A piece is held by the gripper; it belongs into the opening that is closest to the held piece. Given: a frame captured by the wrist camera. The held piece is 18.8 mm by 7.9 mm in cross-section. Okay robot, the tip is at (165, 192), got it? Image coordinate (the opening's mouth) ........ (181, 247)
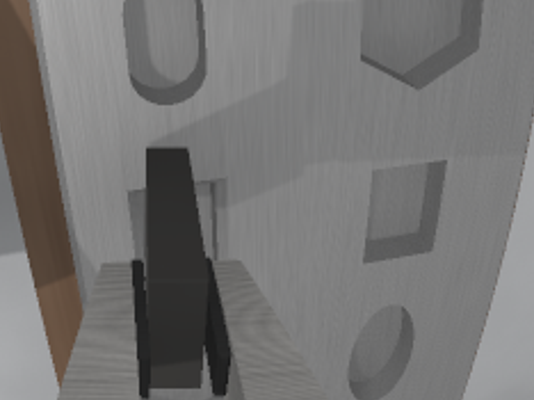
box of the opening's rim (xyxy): [138, 187, 220, 301]
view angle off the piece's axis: 26°
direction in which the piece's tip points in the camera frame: [0.02, -0.44, 0.90]
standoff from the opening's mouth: 2.4 mm
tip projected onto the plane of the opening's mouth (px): (164, 186)
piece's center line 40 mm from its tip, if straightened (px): (203, 335)

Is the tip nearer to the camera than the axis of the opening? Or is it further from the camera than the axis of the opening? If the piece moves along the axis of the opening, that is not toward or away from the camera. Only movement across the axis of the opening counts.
nearer

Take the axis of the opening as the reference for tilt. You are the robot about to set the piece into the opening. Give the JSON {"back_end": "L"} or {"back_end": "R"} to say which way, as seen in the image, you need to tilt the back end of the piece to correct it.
{"back_end": "R"}

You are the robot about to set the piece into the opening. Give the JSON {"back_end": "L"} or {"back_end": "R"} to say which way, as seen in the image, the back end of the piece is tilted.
{"back_end": "L"}

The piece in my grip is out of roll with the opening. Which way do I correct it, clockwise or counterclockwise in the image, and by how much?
Counterclockwise, by 6°.

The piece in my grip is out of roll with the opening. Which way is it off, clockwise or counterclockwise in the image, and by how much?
Clockwise, by 6°.

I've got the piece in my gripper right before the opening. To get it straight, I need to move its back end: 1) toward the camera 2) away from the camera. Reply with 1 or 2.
2

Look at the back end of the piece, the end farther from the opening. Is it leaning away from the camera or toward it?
Toward it

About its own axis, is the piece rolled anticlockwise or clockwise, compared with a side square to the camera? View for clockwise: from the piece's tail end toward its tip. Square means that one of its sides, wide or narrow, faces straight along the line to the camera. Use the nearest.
clockwise
